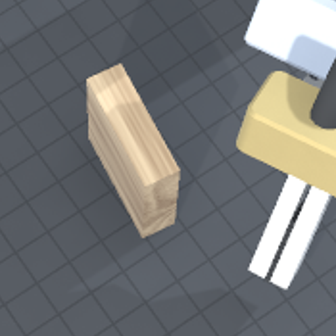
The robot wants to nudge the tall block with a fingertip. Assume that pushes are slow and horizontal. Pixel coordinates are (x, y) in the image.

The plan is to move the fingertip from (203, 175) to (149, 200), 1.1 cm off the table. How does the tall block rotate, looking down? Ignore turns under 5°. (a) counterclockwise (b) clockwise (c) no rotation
b
